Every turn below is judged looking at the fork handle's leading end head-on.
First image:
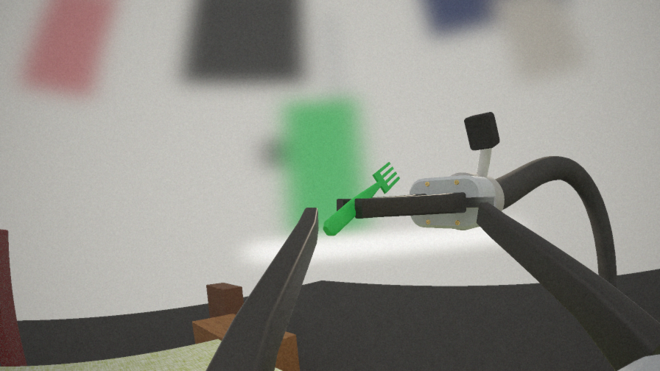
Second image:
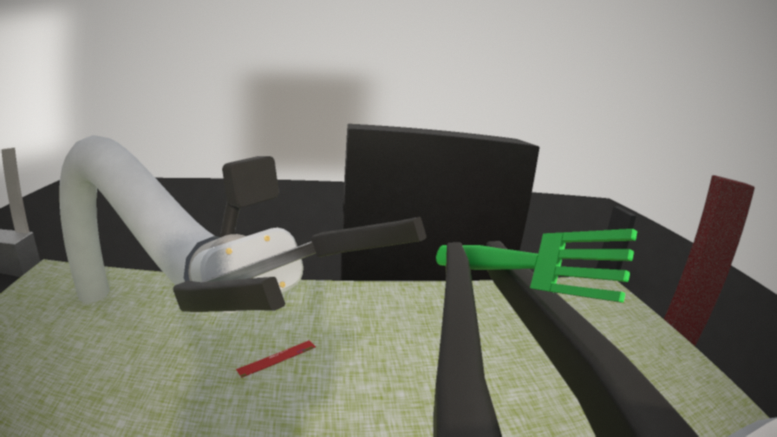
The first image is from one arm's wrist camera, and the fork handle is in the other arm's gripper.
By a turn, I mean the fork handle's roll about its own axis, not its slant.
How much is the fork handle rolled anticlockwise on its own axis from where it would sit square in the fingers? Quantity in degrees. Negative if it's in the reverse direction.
19
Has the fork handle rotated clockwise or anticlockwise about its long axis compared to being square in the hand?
Anticlockwise
